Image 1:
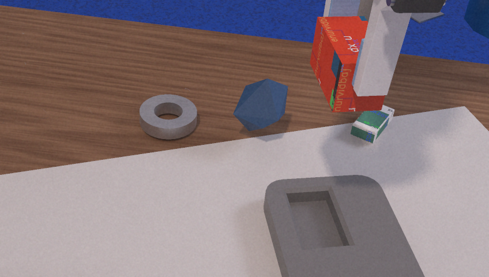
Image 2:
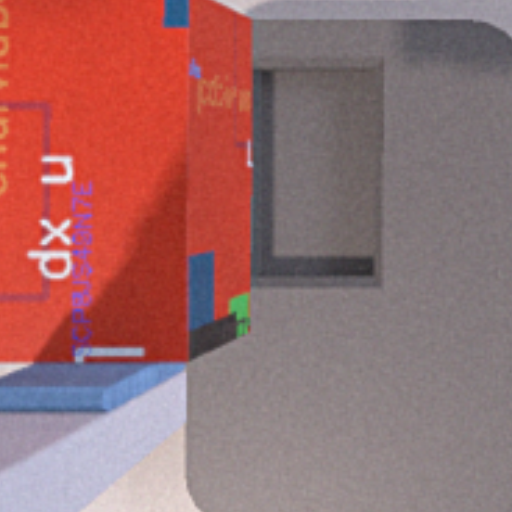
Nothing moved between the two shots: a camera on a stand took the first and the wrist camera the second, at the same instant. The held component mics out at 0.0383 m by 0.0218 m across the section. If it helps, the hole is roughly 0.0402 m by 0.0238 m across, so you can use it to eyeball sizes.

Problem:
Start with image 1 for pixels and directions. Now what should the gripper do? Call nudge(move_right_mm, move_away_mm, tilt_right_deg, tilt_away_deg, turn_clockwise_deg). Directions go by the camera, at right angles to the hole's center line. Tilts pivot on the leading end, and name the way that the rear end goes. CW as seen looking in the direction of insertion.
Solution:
nudge(0.2, 0.5, 0, 0, 0)

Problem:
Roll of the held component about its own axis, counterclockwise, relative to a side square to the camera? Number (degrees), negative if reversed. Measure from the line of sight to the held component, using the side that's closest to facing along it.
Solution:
23
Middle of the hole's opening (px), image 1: (317, 215)
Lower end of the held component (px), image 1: (344, 85)
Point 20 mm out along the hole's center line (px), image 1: (323, 187)
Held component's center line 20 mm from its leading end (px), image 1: (352, 47)
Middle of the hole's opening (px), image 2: (310, 172)
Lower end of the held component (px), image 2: (162, 174)
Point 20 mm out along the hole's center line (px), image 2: (286, 172)
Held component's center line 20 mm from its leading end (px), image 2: (97, 174)
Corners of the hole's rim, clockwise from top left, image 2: (249, 67), (373, 67), (372, 277), (248, 277)
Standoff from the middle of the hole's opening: 82.4 mm
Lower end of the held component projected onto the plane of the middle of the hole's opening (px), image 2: (308, 174)
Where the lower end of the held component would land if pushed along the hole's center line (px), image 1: (316, 216)
